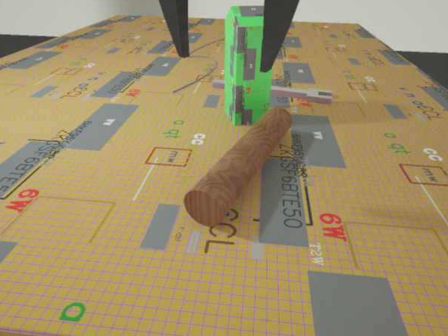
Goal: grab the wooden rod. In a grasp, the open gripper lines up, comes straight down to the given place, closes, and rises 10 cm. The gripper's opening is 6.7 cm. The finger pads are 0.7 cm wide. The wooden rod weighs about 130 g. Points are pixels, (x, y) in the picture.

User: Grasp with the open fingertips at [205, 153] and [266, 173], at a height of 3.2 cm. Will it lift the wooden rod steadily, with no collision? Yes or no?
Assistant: No
